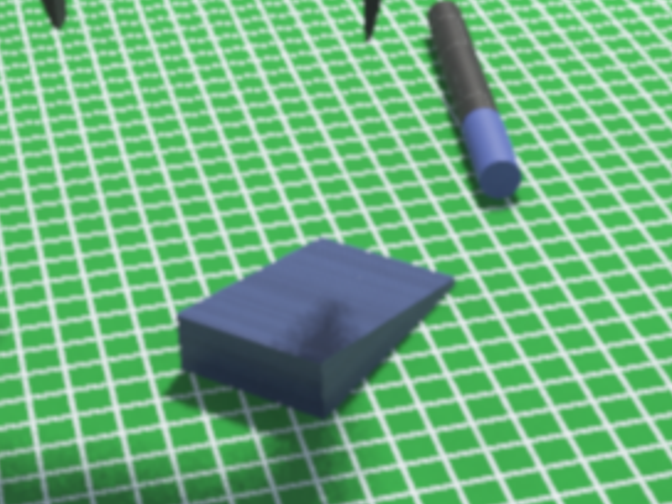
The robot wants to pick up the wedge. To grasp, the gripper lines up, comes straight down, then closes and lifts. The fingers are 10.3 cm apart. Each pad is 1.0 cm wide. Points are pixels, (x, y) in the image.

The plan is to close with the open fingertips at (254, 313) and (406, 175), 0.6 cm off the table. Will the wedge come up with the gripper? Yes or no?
No
